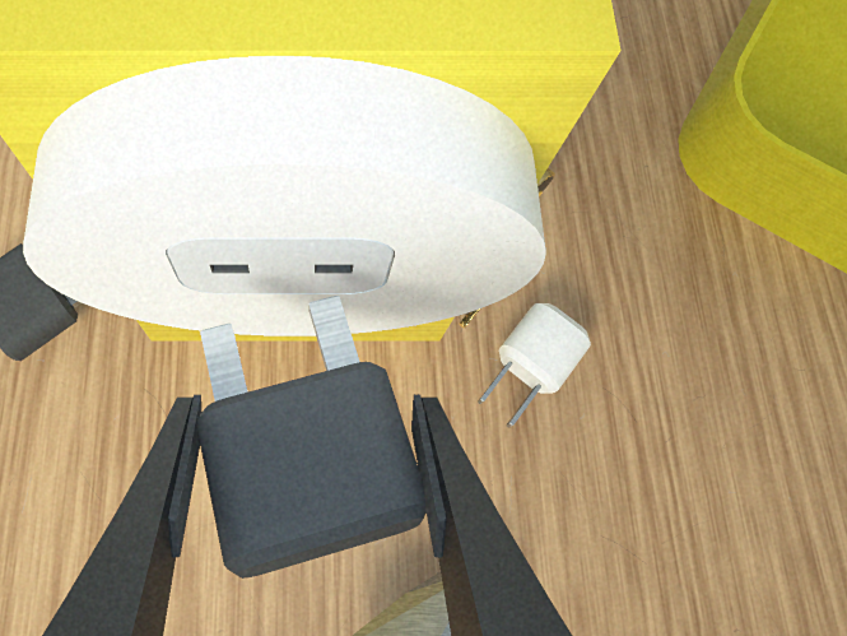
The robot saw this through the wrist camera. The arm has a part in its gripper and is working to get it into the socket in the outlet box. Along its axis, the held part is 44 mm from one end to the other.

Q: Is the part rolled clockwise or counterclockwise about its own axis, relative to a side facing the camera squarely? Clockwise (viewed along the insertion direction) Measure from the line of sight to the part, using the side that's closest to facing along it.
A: Clockwise

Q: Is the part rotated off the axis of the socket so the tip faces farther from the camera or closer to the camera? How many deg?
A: 7° farther

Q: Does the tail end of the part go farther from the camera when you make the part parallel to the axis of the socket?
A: Yes

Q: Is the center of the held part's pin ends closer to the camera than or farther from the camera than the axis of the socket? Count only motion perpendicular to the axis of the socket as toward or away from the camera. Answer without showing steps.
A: Closer

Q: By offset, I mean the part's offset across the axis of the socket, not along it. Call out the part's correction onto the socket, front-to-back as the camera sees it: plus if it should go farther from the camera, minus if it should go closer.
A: +5 mm
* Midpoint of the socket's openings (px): (281, 268)
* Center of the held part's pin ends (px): (270, 315)
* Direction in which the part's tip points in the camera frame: [-0.26, -0.83, 0.50]
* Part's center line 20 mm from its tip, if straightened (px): (268, 418)
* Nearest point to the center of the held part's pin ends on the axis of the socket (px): (281, 321)
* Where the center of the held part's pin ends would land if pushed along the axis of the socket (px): (271, 261)
